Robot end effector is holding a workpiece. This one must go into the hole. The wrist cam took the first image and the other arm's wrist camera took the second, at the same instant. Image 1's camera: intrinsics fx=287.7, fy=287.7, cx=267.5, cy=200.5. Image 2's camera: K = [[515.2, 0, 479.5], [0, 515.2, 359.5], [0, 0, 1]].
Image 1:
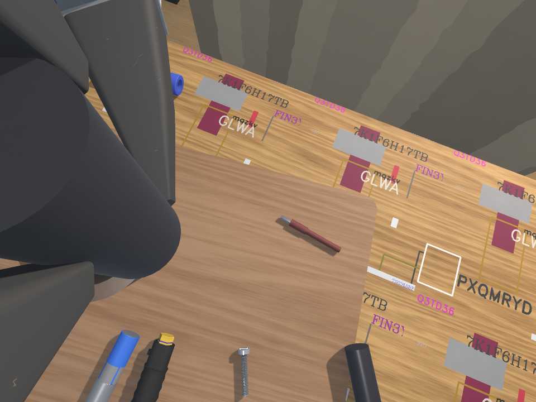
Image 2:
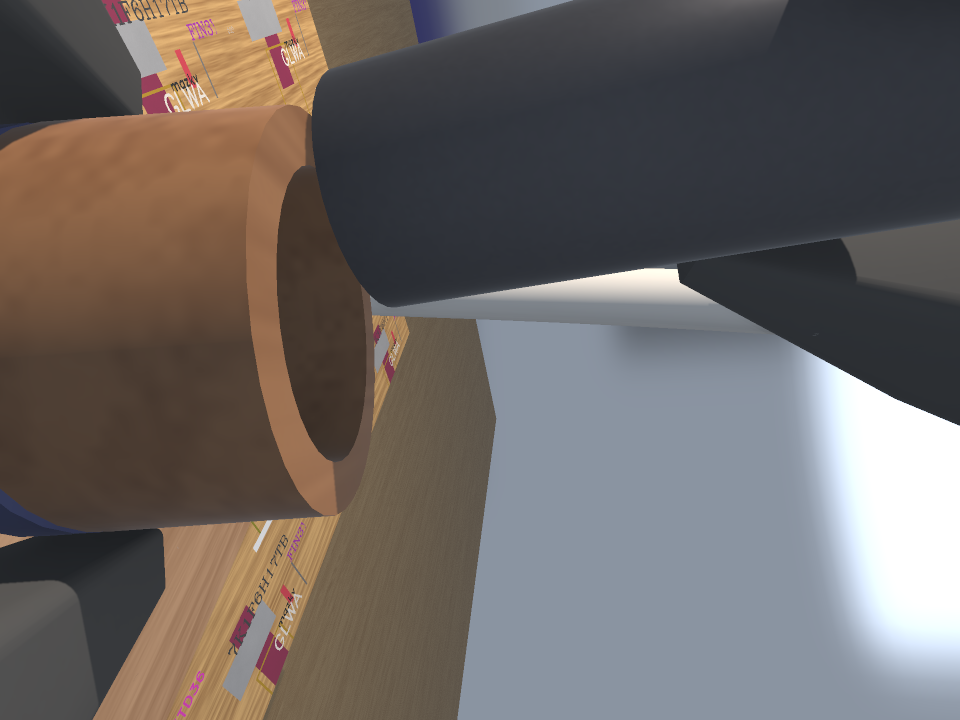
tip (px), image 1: [137, 234]
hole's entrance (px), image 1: [86, 238]
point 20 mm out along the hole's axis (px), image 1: [41, 241]
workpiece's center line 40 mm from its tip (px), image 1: [40, 176]
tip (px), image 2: [375, 194]
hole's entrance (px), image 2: [333, 317]
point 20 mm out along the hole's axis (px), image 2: [550, 301]
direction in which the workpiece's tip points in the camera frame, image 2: [-0.96, 0.12, 0.23]
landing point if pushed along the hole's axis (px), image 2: [341, 197]
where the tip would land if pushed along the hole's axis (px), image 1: [140, 234]
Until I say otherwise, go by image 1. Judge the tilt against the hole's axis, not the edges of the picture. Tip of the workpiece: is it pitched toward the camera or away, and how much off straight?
Toward, 3°
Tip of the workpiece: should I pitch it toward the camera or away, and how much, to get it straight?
Away, 3°
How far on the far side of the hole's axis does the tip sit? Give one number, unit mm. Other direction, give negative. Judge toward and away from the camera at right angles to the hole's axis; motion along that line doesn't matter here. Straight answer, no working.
-14
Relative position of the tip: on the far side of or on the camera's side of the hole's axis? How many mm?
camera's side, 14 mm
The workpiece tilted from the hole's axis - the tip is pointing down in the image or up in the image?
down
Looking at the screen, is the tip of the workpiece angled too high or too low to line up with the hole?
Too low
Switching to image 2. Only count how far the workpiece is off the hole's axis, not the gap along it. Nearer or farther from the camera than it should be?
farther
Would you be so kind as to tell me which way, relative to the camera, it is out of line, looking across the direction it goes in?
Away from the camera
